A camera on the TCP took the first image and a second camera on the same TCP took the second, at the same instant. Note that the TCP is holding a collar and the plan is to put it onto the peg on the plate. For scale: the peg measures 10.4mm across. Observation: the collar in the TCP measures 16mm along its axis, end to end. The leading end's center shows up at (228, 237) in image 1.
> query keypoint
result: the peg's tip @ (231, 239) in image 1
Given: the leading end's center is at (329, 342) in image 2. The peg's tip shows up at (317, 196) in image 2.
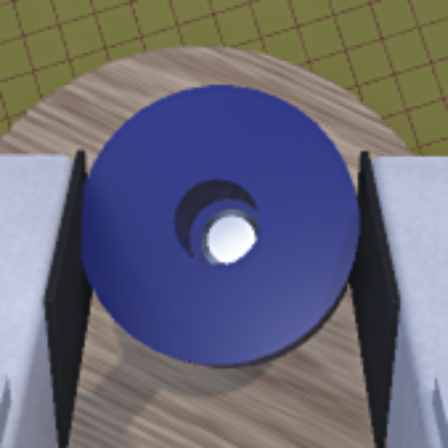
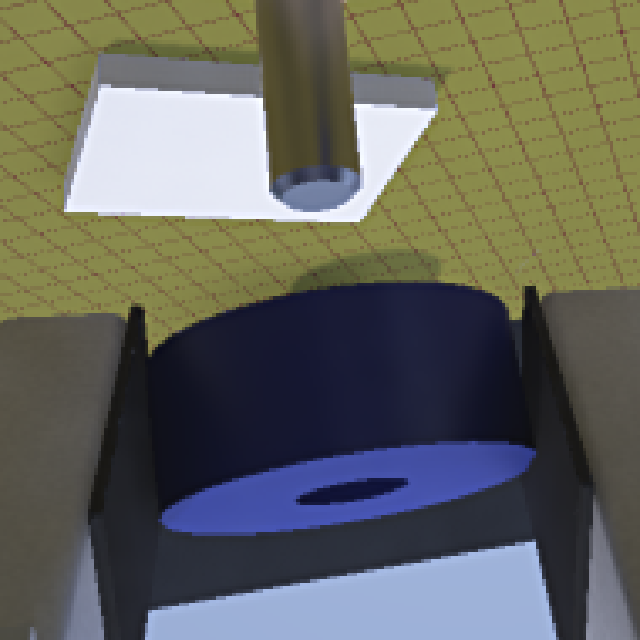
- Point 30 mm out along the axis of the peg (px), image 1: (222, 225)
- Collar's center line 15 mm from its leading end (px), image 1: (217, 222)
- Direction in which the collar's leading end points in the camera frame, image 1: [0.11, 0.21, 0.97]
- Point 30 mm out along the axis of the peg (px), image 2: (343, 456)
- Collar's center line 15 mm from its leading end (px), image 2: (350, 481)
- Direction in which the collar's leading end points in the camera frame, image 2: [-0.18, -0.93, 0.33]
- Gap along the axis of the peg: 17.7 mm
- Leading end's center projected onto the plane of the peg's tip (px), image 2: (314, 193)
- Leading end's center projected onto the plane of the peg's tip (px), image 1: (233, 245)
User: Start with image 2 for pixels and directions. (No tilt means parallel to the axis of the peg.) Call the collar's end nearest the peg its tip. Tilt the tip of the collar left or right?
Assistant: Right
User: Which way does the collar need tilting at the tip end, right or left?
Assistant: Right
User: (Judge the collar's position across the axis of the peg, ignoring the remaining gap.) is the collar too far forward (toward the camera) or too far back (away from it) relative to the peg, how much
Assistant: too far forward, 0.9 mm
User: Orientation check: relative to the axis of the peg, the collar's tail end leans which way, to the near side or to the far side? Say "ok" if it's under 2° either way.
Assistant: Far side
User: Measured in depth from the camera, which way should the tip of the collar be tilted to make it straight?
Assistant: Away from the camera
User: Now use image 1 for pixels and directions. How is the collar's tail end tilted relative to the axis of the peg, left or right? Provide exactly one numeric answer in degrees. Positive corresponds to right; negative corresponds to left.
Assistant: -3
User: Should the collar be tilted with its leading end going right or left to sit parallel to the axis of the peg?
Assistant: Left
